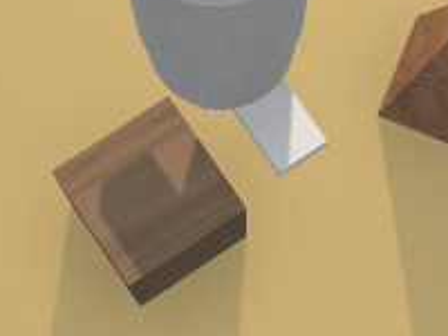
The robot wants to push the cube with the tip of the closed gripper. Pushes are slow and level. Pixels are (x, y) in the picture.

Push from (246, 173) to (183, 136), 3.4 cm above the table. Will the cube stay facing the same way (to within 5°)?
No.
